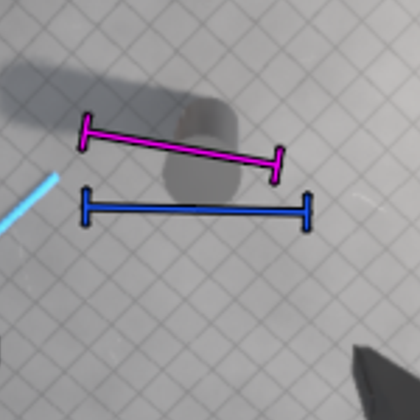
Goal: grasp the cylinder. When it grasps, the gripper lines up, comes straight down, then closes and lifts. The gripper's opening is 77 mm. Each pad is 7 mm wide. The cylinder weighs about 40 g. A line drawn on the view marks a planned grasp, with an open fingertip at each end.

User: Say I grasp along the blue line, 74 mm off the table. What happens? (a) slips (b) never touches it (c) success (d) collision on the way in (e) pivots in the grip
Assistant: a
